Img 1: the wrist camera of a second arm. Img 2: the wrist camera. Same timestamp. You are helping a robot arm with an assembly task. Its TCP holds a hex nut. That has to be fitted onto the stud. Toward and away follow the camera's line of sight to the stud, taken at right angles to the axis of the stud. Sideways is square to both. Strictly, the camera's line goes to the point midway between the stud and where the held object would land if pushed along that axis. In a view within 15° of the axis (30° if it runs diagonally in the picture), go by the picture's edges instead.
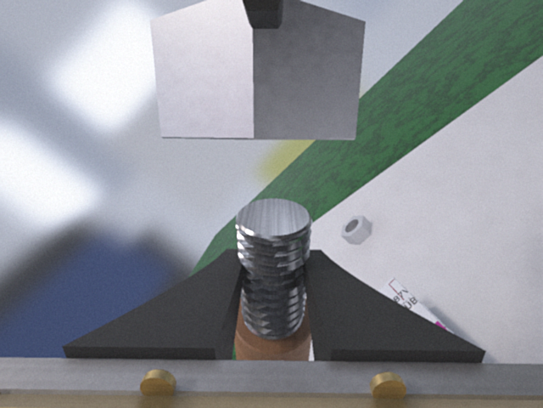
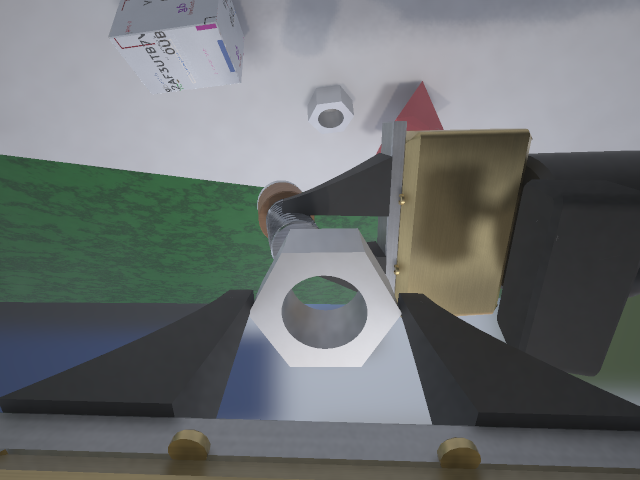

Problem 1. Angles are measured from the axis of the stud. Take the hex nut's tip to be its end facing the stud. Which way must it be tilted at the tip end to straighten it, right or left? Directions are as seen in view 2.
left

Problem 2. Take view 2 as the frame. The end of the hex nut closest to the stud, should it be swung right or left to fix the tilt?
It should be swung left.

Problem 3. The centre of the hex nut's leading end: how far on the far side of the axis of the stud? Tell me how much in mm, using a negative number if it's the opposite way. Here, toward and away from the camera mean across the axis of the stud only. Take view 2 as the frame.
5

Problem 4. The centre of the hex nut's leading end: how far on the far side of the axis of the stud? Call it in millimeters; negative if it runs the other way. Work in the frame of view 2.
5

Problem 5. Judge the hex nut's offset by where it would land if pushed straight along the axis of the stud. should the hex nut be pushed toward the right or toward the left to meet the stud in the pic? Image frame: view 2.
toward the left

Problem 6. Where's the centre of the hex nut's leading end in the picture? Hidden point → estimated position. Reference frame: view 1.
[261, 138]

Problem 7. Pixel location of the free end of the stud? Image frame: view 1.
[273, 214]

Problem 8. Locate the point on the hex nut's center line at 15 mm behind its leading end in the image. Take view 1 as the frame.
[260, 69]

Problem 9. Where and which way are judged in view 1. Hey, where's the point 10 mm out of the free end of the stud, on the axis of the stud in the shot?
[273, 184]

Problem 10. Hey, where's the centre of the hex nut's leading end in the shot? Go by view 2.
[325, 280]

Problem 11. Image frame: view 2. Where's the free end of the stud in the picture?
[298, 247]

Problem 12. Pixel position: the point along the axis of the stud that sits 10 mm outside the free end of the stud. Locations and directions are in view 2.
[302, 257]

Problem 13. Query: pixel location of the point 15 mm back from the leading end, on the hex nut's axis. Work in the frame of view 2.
[324, 303]

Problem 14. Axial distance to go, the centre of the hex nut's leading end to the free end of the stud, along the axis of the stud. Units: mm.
25 mm

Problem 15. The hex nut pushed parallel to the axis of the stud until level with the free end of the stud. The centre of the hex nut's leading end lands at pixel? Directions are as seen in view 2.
[312, 253]

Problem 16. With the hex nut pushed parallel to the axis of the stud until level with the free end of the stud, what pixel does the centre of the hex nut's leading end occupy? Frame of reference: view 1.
[262, 225]

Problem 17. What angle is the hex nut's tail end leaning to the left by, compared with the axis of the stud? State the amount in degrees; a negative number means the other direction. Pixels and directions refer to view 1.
0
